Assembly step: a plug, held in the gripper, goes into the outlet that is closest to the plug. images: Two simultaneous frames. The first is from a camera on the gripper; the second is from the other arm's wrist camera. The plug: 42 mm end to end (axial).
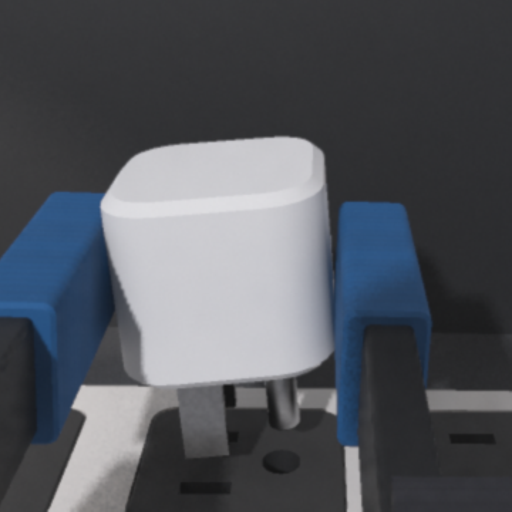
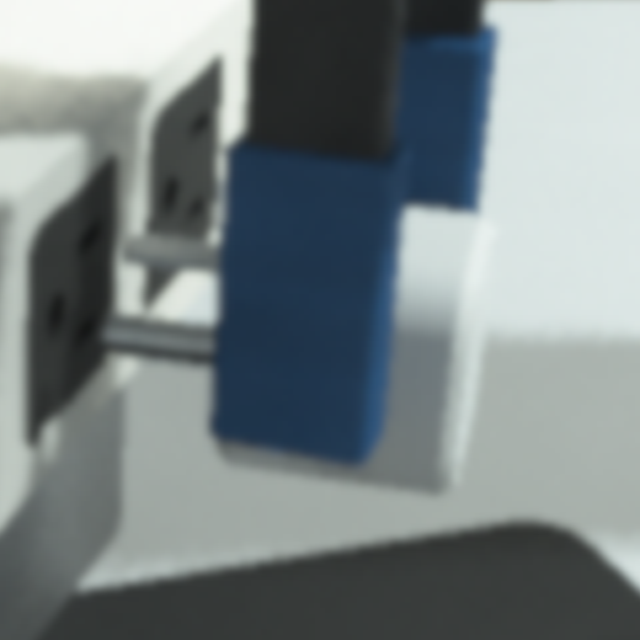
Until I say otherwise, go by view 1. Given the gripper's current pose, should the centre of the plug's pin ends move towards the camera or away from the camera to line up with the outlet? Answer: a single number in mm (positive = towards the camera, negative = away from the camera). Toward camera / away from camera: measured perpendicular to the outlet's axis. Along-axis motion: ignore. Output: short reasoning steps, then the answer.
View 1: tip at (246, 427), outlet at (243, 461)
View 2: tip at (115, 311), outlet at (73, 299)
Let g be the gap along the axis, d the offset away from view 1's camera, and s the offset to the right in view 1
s ≈ 0.3 mm
In view 1 it looks 4.9 mm out along the axis: 0.81 g + 0.58 d = 4.9
In view 2 it looks 0.6 mm across the axis (down is positive): 0.87 d + 0.49 s = 0.6
Solving: g = 5.7 mm, d = 0.5 mm
Final answer: 0.5

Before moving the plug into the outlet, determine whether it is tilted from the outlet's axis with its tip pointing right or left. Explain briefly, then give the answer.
Tip at (246, 427)
30 mm back along its center line: (226, 247)
If it were straight, that would be at (251, 247)
The difference has a component of 25.2 px left
At about 6.93 px/mm, that's 25.2 / 6.93 = 3.6 mm
Its rear end leans asin(3.6 / 30) = 7° that way, so its tip points right
Final answer: right

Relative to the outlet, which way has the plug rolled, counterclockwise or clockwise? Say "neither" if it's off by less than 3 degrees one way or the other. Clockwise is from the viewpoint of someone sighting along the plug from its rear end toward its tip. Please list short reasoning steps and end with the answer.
Across its tip, its midline runs from (193, 432) to (299, 422)
Matched to the outlet, that would run from (193, 432) to (299, 422)
So it's rolled about 0°
Final answer: neither

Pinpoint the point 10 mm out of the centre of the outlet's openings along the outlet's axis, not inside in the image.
(244, 404)

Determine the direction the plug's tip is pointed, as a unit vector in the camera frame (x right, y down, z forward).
[0.06, 0.96, 0.26]

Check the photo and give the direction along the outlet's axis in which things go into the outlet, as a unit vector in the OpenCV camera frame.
[-0.07, 0.96, 0.25]

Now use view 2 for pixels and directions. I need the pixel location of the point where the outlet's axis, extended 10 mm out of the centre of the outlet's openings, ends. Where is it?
(150, 312)

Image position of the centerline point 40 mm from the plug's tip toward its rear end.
(452, 353)

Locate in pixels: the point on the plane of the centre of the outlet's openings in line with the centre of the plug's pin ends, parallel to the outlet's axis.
(72, 303)

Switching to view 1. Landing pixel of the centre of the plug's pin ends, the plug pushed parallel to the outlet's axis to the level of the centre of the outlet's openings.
(245, 459)

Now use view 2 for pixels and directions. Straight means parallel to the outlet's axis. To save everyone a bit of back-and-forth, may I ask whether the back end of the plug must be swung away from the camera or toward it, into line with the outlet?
Toward

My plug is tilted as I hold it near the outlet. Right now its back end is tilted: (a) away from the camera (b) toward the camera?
a
